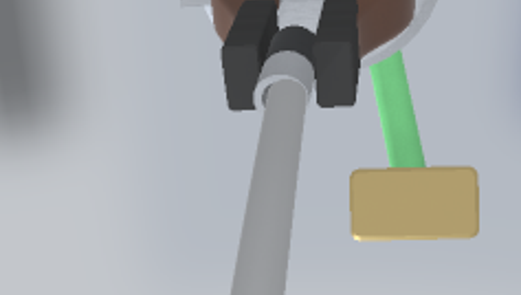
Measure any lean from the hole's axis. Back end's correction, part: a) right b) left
b
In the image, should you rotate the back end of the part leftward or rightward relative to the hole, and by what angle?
Leftward, 3°
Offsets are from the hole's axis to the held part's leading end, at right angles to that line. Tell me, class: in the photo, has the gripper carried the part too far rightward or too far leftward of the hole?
It has carried it too far rightward.
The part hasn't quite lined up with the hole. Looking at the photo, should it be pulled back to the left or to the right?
It should be pulled back to the left.
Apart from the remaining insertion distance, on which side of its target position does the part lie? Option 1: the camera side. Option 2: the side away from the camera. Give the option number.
1
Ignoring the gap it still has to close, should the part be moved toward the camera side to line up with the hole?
No
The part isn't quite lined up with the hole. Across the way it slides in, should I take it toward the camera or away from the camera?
away
